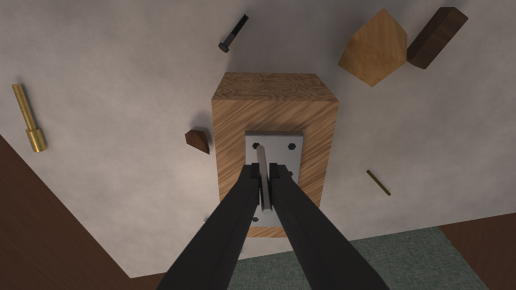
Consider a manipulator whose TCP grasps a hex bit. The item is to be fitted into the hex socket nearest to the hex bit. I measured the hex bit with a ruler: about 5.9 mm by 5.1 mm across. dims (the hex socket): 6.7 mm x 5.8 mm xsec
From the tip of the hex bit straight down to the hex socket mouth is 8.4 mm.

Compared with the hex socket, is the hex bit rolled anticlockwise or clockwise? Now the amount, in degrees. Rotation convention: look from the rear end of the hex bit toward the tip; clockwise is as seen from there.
Hard to tell from this view: probably between 21 degrees clockwise and 14 degrees anticlockwise. A closer look or another angle would help.

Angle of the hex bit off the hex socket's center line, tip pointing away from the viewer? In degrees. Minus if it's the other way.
-6

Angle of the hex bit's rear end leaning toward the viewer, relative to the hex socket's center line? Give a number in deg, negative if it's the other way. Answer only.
-6

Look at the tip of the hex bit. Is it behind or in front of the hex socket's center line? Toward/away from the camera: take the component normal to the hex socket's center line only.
In front

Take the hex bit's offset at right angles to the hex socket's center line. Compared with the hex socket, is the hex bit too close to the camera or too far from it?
Too close

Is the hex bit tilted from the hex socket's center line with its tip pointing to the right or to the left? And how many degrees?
Left, 3 degrees
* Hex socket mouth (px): (256, 146)
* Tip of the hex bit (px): (260, 147)
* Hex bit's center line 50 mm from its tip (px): (266, 200)
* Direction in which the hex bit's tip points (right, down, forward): [-0.06, -0.58, 0.81]
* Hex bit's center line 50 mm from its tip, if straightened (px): (260, 194)
